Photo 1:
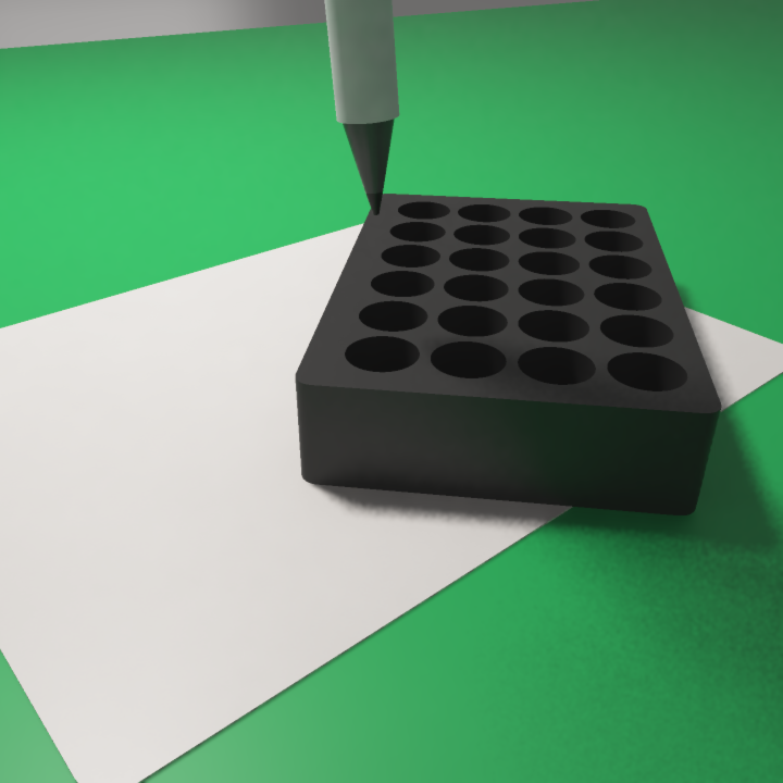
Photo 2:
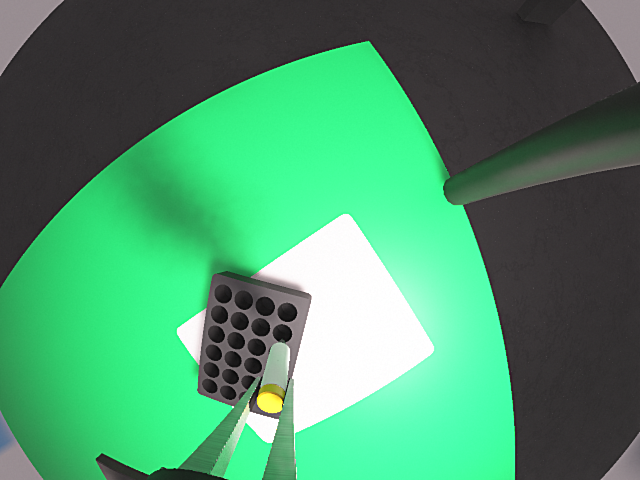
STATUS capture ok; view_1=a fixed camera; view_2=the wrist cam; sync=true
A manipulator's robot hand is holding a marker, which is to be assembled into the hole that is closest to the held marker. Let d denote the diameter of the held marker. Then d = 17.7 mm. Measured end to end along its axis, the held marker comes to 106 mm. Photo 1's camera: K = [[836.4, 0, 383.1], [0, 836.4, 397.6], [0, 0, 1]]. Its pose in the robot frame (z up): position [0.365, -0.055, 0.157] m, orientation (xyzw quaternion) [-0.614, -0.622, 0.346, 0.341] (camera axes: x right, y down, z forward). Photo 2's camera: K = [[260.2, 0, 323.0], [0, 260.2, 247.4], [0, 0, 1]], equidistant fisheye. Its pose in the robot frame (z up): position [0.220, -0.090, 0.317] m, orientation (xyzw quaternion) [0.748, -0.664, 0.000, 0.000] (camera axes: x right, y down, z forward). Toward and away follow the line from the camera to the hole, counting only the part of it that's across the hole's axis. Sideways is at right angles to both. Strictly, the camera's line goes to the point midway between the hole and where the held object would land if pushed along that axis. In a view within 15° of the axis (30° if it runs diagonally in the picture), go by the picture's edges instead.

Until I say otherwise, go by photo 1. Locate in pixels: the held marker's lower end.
(376, 214)
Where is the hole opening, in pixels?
(393, 315)
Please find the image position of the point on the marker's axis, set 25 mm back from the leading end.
(368, 127)
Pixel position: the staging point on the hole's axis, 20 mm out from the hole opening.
(393, 258)
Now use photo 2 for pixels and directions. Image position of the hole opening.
(282, 333)
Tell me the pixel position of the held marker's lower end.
(282, 339)
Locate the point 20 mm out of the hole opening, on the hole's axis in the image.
(279, 339)
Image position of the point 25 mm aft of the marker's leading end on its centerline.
(280, 350)
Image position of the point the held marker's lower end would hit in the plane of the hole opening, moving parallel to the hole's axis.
(287, 328)
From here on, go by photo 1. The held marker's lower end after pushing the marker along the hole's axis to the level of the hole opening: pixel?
(376, 325)
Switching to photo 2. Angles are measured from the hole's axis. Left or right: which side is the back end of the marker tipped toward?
Right
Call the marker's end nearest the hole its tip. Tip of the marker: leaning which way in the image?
Left
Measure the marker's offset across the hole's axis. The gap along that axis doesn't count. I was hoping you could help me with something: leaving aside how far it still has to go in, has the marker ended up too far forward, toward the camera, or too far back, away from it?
forward
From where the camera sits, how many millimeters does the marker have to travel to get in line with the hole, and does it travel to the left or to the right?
3 mm, to the left
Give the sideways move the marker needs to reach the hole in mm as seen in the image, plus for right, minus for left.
-3 mm
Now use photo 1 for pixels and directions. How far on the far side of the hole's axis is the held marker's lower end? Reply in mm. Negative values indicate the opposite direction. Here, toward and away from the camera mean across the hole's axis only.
-7
